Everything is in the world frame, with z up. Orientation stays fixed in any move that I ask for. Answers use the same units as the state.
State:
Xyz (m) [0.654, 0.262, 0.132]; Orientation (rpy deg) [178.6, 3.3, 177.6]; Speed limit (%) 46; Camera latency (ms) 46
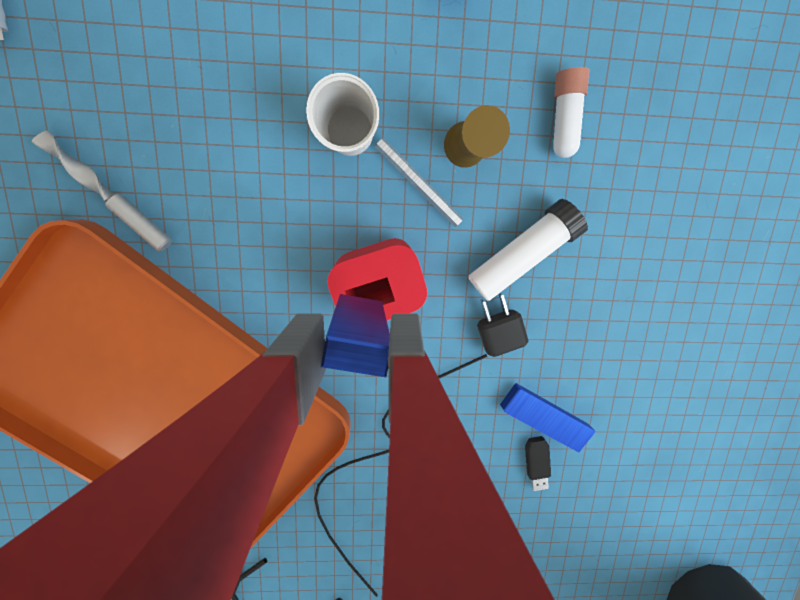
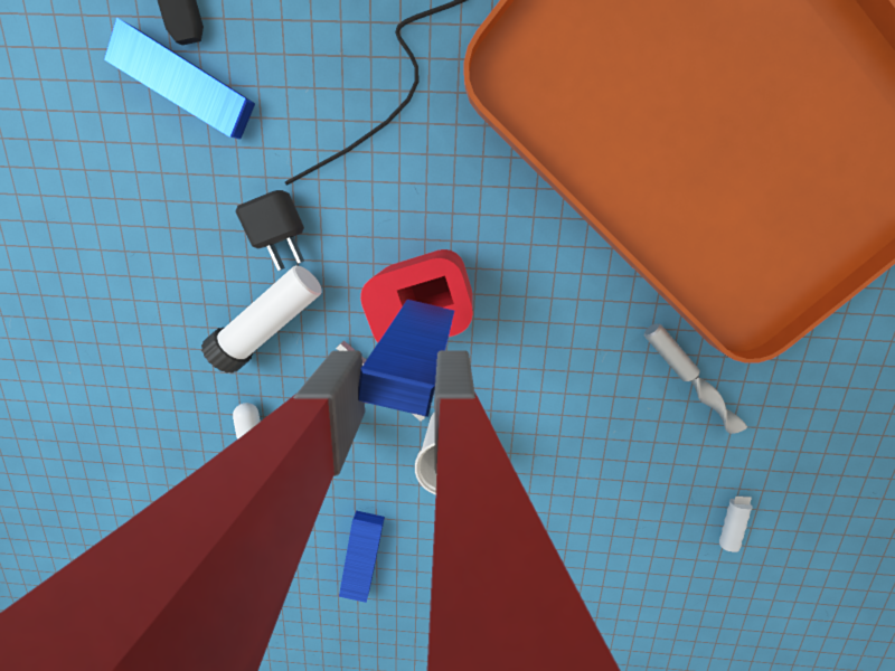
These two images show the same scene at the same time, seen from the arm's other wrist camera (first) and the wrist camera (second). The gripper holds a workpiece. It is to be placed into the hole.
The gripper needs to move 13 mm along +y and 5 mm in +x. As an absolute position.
[0.659, 0.275, 0.132]
